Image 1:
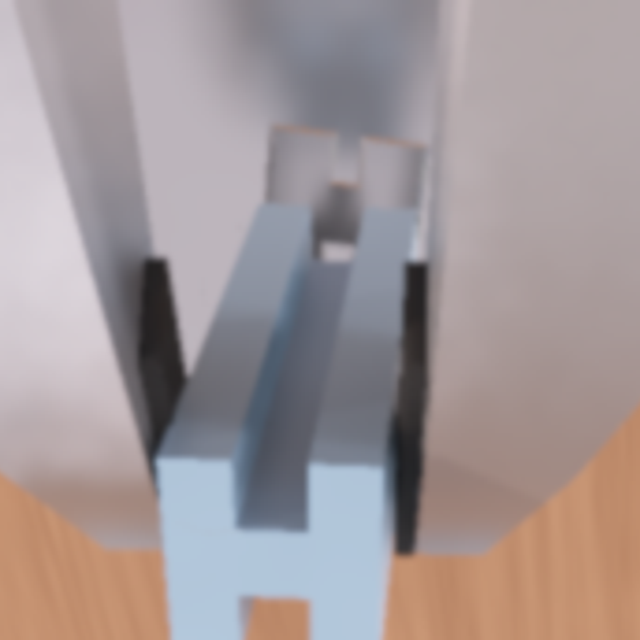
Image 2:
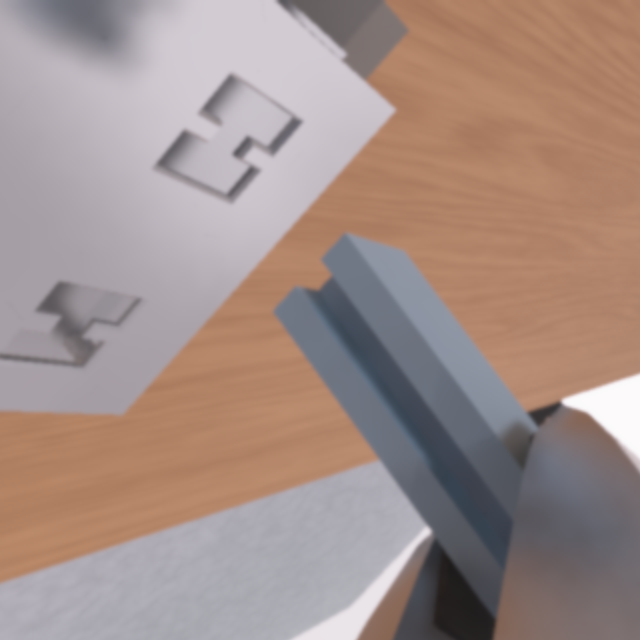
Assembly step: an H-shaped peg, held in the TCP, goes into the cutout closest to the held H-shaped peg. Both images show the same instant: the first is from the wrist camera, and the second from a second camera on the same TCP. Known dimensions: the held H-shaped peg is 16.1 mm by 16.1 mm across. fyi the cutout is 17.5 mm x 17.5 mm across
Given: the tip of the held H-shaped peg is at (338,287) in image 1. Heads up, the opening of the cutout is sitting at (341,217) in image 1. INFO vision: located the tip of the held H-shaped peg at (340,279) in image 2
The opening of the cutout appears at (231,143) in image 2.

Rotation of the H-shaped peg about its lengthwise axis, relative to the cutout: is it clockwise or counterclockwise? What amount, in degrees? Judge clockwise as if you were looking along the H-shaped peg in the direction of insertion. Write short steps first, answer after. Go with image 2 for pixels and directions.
Across its tip, its midline runs from (306,315) to (376,242)
Matched to the cutout, that would run from (303,314) to (379,243)
So it's rolled about 6° counterclockwise
Answer: 6° counterclockwise
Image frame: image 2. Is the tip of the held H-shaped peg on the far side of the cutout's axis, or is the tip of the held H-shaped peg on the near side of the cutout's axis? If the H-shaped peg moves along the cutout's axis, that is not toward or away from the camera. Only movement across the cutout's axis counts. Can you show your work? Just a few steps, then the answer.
Image 2: tip at (340,279), cutout at (231,143)
Image 1: tip at (338,287), cutout at (341,217)
Let g be the gap along the axis, d the offset away from image 2's camera, and s the offset to the right in image 2
s ≈ -0.7 mm
In image 2 it looks 22.5 mm out along the axis: 0.8 g + 0.6 d = 22.5
In image 1 it looks 6.7 mm out along the axis: 0.29 g + 0.91 d + 0.3 s = 6.7
Solving: g = 29.5 mm, d = -1.8 mm
Answer: near side
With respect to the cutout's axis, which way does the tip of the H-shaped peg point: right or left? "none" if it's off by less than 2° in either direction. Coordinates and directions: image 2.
right
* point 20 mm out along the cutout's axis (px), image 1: (338,275)
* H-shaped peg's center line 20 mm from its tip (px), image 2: (418,384)
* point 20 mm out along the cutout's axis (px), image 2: (309,235)
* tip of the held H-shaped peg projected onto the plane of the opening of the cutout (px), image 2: (222,139)
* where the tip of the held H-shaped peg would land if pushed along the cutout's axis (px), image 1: (342,199)
